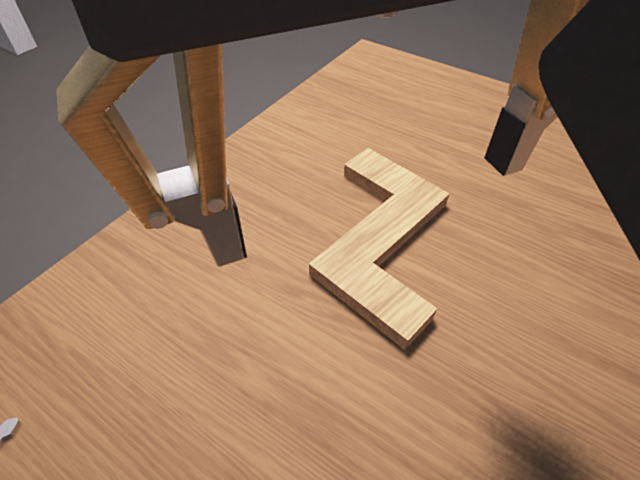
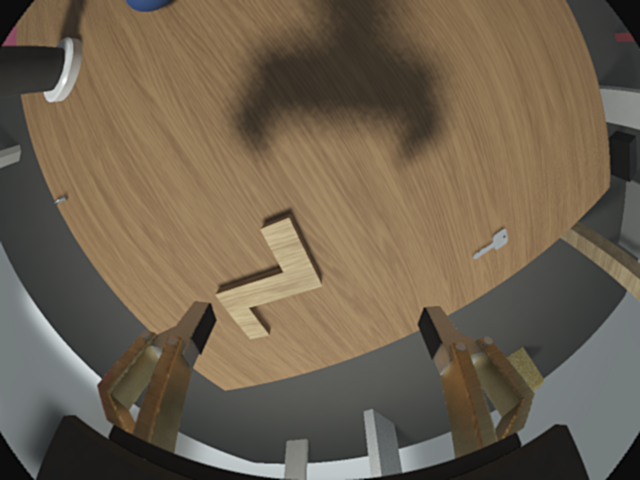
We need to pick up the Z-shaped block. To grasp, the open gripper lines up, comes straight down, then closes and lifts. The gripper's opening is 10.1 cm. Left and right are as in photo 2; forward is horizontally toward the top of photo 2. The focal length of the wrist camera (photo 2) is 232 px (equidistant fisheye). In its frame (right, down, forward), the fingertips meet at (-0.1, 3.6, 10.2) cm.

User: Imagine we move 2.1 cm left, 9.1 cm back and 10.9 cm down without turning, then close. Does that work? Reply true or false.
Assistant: false

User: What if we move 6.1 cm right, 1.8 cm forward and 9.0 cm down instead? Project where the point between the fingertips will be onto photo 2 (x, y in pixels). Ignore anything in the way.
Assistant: (396, 216)

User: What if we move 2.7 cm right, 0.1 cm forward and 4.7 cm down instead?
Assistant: (361, 264)

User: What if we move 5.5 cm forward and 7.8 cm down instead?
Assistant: (318, 169)

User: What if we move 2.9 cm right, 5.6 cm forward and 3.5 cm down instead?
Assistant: (377, 180)
